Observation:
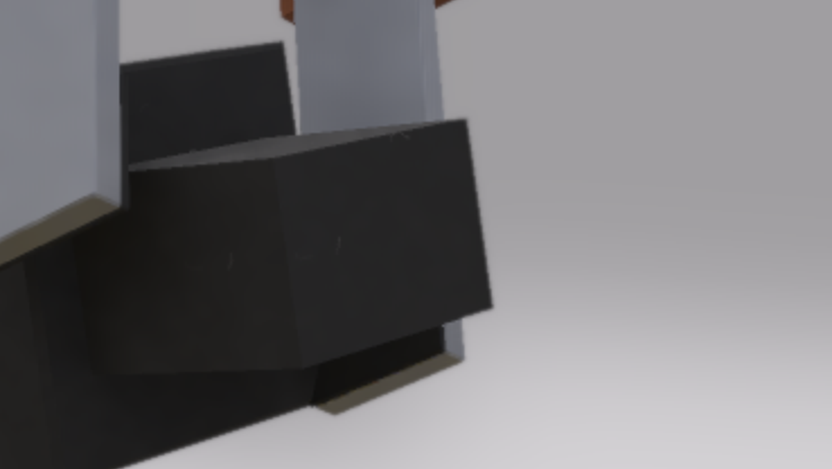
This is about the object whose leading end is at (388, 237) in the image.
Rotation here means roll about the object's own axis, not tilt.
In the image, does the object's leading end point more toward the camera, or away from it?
toward

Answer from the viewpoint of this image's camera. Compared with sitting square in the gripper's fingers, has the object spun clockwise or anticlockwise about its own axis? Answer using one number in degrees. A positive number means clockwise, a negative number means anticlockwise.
-28

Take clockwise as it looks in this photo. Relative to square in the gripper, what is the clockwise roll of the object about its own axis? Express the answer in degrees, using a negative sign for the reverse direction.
-28

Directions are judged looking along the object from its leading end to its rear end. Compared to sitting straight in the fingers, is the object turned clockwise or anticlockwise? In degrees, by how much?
anticlockwise, 28°
